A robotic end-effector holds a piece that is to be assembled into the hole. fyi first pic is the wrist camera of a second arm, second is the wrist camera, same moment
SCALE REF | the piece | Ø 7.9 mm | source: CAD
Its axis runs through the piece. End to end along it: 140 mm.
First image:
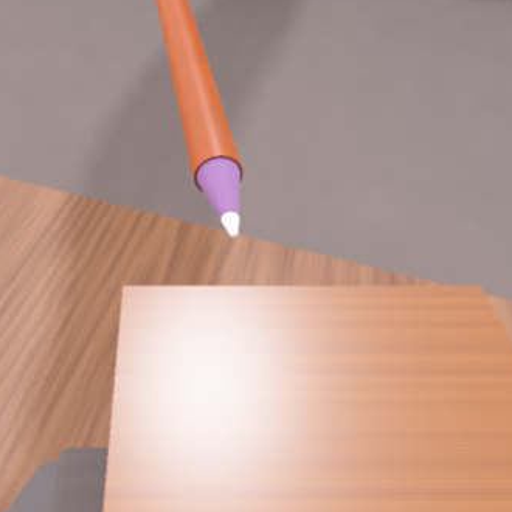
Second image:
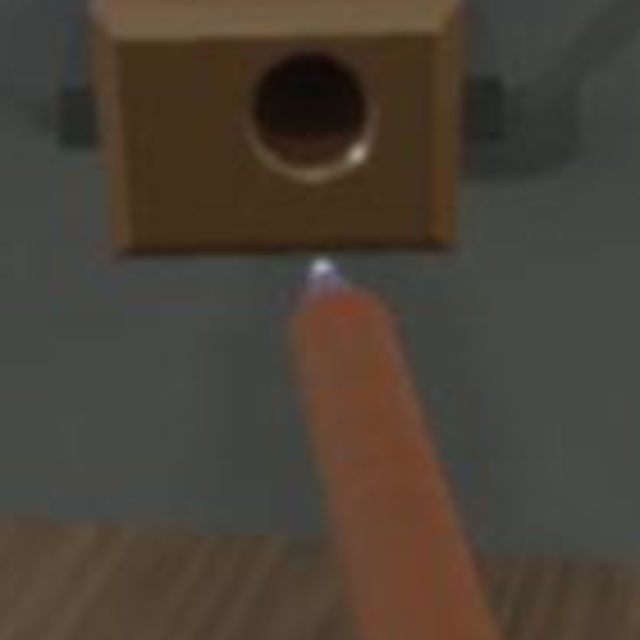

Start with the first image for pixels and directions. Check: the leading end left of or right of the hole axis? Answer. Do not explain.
left
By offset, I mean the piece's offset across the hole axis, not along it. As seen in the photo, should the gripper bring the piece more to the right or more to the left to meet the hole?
It should bring it more to the right.
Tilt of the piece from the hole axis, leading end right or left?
right
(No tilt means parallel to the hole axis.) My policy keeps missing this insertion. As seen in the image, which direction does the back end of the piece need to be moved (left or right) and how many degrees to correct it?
Right, 5 degrees
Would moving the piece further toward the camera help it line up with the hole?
Yes
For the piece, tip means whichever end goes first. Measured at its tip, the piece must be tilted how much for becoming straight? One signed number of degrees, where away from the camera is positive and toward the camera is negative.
-2°
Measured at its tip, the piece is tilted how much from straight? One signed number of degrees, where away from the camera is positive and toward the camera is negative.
+2°
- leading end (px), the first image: (234, 235)
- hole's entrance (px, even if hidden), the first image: (260, 339)
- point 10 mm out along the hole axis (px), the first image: (250, 270)
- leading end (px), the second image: (320, 266)
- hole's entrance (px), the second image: (310, 116)
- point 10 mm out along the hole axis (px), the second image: (311, 155)
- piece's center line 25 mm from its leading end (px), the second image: (358, 400)
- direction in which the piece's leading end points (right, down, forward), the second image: [-0.10, -0.49, 0.87]
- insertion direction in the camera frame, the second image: [0.00, -0.52, 0.86]
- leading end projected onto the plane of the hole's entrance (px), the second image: (317, 169)
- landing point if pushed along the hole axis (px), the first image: (252, 372)
